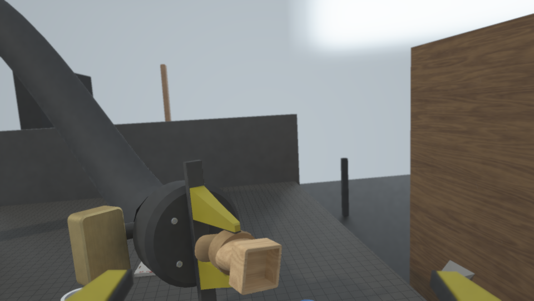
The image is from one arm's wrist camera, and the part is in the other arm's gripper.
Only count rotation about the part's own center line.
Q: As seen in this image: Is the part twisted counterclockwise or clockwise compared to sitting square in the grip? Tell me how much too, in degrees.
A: clockwise, 9.9°
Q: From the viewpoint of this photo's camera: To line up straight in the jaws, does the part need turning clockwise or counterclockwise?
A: counterclockwise
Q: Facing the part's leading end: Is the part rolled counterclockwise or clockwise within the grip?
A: clockwise
